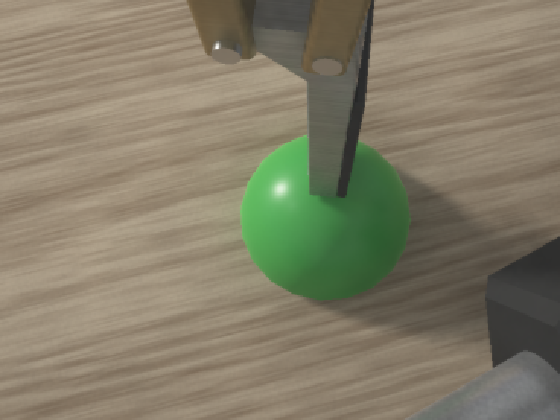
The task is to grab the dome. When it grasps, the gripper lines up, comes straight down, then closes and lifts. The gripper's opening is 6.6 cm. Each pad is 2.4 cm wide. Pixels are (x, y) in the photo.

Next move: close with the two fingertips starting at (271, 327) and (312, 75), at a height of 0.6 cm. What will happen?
It's held firmly, and lifts cleanly.
